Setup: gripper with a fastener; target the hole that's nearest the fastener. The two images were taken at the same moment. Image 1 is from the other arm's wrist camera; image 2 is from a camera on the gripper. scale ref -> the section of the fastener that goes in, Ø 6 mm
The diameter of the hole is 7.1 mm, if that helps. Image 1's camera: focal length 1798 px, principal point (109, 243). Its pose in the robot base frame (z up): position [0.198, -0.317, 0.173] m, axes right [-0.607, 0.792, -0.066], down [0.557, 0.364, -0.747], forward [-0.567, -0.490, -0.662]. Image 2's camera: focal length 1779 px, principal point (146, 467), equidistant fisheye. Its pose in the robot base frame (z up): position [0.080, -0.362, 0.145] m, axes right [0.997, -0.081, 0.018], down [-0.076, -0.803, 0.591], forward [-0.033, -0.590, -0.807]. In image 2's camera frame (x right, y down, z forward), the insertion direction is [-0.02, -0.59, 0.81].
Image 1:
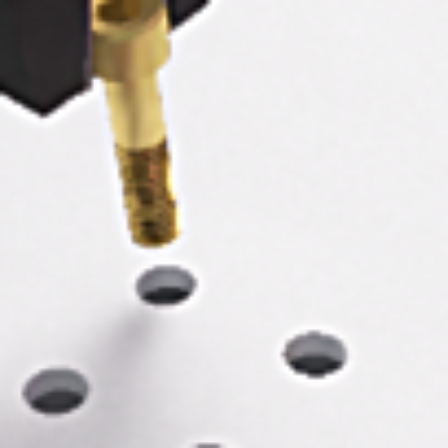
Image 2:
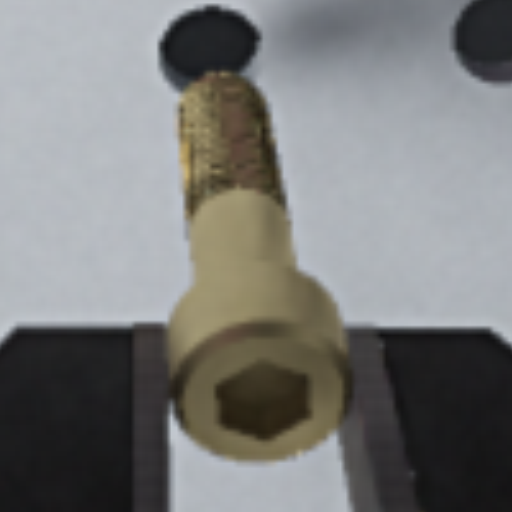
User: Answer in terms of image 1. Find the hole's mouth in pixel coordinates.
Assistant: (165, 285)

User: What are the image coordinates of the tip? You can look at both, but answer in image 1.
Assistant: (156, 233)

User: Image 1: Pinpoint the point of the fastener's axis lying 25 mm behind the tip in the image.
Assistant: (124, 43)

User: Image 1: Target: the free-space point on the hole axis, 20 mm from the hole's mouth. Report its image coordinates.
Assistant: (157, 146)

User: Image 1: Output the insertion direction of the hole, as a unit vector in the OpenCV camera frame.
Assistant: [0.07, 0.75, 0.66]

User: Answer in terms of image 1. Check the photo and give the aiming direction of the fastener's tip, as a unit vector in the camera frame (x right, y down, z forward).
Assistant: [0.15, 0.77, 0.62]

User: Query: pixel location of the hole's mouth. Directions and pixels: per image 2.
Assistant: (211, 54)

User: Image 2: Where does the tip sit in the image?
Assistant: (221, 111)

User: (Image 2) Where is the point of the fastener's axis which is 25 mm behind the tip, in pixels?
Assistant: (257, 353)

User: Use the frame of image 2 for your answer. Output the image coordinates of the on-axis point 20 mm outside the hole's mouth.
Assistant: (228, 192)

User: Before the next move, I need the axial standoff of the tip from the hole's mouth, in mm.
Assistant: 8 mm

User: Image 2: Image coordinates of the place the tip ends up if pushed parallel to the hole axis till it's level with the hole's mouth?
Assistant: (215, 64)

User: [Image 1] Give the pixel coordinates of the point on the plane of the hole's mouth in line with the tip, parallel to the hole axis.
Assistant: (159, 284)

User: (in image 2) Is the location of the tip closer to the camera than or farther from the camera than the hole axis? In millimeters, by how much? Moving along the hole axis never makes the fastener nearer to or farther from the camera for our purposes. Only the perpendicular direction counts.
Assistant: farther, 1 mm

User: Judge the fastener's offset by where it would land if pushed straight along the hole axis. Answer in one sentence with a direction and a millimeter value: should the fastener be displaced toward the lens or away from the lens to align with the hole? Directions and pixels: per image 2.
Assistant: It should be displaced 1 mm toward the lens.

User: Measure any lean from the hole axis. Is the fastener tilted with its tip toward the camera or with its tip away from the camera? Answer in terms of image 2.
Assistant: It's tilted 5° with its tip toward the camera.

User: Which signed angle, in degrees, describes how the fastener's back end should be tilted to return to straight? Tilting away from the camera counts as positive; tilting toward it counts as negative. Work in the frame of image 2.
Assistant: -5°

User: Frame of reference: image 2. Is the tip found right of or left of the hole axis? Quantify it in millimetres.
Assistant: 0 mm

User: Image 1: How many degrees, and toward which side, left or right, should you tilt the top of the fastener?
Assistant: 4 degrees, right
